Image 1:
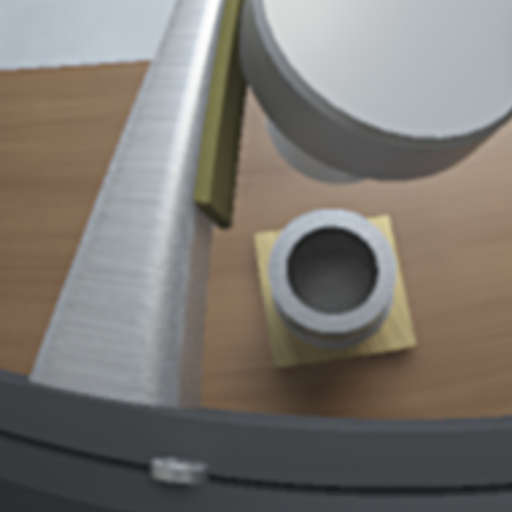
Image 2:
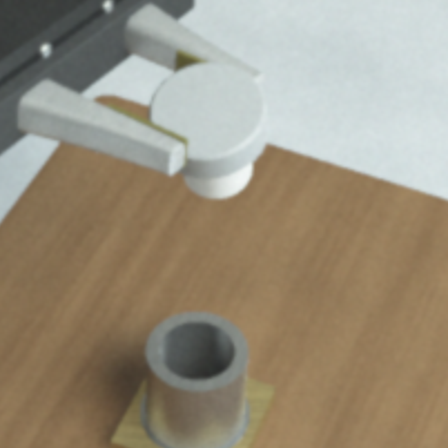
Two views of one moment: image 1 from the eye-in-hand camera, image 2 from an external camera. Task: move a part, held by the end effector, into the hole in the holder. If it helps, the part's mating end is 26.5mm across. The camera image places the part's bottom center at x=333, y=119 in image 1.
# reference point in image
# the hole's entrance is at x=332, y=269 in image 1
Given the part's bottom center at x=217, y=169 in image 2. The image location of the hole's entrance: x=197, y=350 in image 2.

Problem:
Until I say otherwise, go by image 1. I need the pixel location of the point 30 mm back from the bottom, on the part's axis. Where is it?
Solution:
x=397, y=18
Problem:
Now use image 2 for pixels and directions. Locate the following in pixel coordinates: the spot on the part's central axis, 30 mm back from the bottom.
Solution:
x=208, y=116
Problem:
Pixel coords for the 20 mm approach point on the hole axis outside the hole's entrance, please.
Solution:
x=198, y=312
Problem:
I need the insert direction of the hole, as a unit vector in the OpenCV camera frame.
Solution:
[-0.02, 0.80, 0.60]
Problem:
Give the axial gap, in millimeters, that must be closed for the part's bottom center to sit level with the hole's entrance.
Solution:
92.2 mm
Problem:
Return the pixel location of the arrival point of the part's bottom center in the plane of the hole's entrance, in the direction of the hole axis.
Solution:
x=208, y=357
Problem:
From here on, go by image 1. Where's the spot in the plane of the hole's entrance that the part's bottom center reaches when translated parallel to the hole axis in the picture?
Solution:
x=334, y=252
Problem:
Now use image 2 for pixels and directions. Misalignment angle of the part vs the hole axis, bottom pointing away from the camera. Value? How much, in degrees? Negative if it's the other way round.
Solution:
+13.2
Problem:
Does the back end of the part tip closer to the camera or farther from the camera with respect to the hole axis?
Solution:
Closer
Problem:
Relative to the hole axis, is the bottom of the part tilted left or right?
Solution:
Right
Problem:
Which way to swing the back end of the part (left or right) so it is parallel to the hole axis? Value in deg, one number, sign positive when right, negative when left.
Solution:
+6.9
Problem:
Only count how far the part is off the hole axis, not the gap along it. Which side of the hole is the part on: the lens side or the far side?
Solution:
the lens side
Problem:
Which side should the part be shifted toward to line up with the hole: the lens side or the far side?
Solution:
the far side
